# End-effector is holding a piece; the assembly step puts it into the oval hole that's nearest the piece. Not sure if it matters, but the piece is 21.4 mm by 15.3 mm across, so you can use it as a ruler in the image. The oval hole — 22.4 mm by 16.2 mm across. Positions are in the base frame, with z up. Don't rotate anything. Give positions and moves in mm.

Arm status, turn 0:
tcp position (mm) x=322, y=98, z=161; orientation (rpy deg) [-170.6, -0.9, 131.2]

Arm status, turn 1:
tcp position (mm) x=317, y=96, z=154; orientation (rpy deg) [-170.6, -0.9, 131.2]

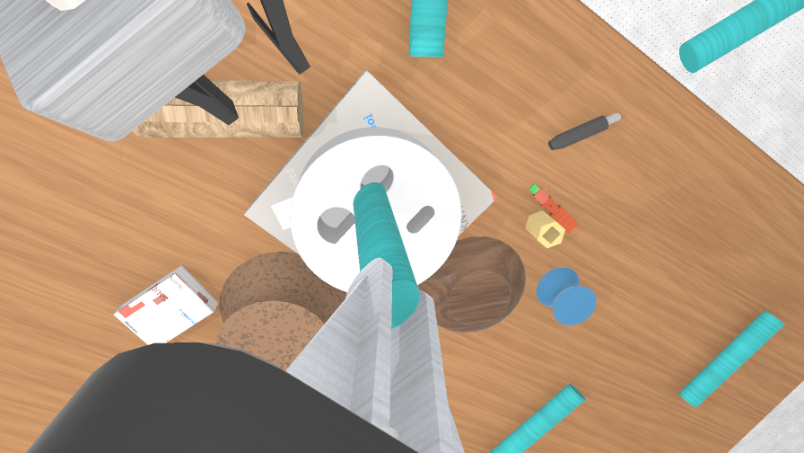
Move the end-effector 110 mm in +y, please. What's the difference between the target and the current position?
x=0, y=110, z=0
